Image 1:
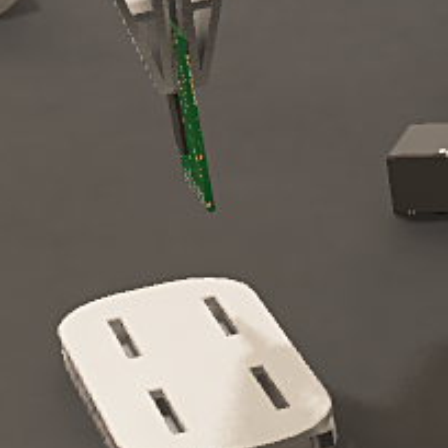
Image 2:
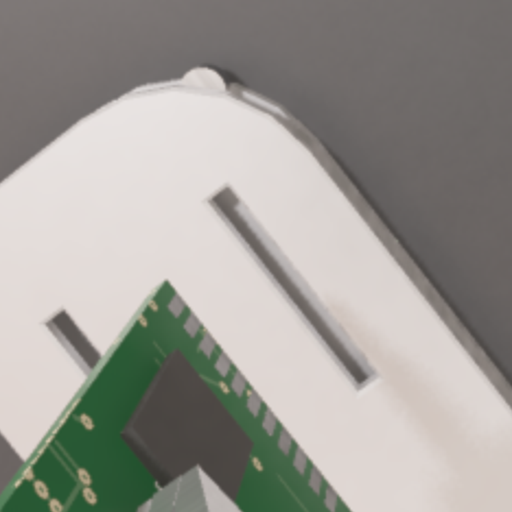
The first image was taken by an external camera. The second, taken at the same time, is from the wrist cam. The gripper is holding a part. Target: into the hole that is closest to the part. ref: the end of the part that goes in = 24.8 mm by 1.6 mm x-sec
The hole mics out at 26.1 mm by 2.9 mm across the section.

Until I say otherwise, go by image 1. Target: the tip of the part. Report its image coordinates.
[199, 195]

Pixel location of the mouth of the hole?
[221, 314]

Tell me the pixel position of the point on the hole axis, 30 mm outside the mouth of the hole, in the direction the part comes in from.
[199, 191]

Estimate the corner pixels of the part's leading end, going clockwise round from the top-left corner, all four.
[184, 180], [191, 178], [215, 211], [208, 213]

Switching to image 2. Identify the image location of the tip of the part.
[253, 401]

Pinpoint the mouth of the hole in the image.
[293, 290]

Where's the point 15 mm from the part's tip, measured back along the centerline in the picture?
[222, 487]

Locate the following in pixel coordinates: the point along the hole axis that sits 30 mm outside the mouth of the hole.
[252, 405]

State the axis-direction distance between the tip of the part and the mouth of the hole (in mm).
29 mm

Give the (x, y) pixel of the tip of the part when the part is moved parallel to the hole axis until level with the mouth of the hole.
[292, 290]

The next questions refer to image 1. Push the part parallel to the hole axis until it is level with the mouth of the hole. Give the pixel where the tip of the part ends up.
[220, 314]

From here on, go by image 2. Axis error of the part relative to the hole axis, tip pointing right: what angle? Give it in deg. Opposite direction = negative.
0
